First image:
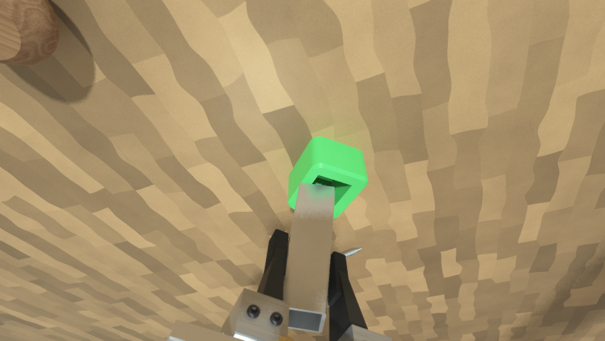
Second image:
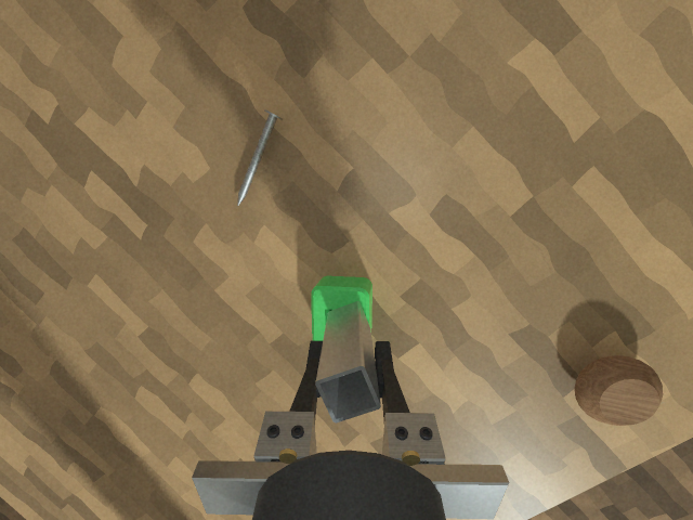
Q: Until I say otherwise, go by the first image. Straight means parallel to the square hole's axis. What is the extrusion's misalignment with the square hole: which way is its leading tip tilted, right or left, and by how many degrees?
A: Right, 7.3 degrees
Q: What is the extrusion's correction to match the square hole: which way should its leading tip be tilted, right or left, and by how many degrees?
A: Left, 7.3 degrees
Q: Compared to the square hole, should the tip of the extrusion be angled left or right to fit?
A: Left.
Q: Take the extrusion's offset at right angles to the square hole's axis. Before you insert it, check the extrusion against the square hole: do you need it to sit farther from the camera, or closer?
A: Closer
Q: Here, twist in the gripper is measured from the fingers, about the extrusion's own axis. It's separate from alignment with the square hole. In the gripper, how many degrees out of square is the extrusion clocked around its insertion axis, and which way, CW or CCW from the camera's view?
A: 21.6° CCW
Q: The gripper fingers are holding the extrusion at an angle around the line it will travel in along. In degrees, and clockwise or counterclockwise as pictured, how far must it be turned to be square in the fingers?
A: 21.6 degrees, clockwise
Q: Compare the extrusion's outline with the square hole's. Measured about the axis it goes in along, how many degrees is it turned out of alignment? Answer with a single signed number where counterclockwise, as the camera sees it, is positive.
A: +21.6 degrees
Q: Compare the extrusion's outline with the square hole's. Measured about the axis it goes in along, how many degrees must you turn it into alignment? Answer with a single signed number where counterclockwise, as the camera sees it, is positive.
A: -21.6 degrees
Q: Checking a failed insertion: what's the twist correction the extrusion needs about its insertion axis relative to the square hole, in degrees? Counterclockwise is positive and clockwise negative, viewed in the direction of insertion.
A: -21.6°
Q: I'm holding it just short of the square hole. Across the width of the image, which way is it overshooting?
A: To the left.
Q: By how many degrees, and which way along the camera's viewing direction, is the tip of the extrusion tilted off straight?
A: 4.1° away from the camera
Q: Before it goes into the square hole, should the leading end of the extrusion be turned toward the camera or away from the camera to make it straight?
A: toward
